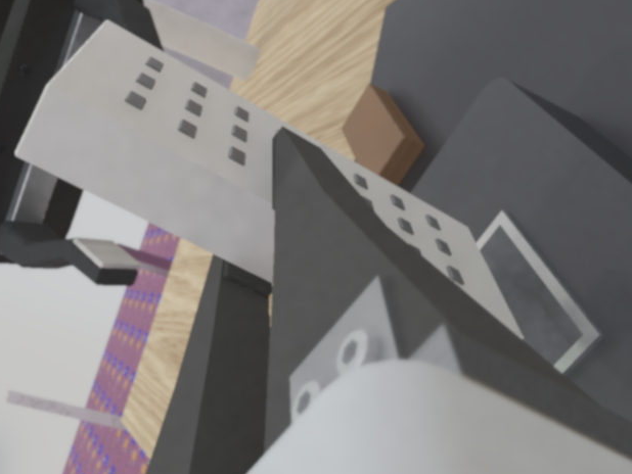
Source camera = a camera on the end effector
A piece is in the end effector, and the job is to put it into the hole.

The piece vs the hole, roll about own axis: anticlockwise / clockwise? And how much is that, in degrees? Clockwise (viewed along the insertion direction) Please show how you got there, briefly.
Across its leading end, its midline runs from (453, 317) to (492, 277)
Matched to the hole, that would run from (453, 318) to (492, 277)
So it's rolled about 2° clockwise
Answer: Clockwise, 2°

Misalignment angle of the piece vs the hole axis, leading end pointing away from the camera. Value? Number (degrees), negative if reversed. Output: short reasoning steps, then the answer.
Leading end at (472, 298)
50 mm back along its center line: (316, 213)
If it were straight, that would be at (310, 238)
The difference has a component of 5.2 px further from the camera
At about 1.64 px/mm, that's 5.2 / 1.64 = 3.2 mm
Its rear end leans asin(3.2 / 50) = 4° that way, so its leading end points nearer to the camera
Answer: -4

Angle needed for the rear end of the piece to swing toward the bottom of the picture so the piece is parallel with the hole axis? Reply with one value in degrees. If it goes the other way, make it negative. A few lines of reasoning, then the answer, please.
Leading end at (472, 298)
50 mm back along its center line: (316, 213)
If it were straight, that would be at (310, 238)
The difference has a component of 25.0 px toward the top of the picture
At about 4.1 px/mm, that's 25.0 / 4.1 = 6.1 mm
Its rear end leans asin(6.1 / 50) = 7° that way, so its leading end points toward the bottom of the picture
Answer: 7

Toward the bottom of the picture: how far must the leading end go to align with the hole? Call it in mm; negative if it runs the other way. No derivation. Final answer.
-4.6

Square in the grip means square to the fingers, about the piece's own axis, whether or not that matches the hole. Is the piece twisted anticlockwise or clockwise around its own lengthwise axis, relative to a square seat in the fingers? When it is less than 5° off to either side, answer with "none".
none

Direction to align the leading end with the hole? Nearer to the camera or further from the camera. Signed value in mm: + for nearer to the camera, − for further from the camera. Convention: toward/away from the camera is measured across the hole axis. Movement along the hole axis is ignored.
-5.9

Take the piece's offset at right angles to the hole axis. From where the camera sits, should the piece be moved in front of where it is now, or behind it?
behind

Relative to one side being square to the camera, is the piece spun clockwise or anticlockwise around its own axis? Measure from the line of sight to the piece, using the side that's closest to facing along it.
Clockwise
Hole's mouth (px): (516, 296)
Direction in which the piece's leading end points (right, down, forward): [0.85, 0.46, 0.25]
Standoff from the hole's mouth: 18.7 mm
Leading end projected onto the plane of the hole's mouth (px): (525, 317)
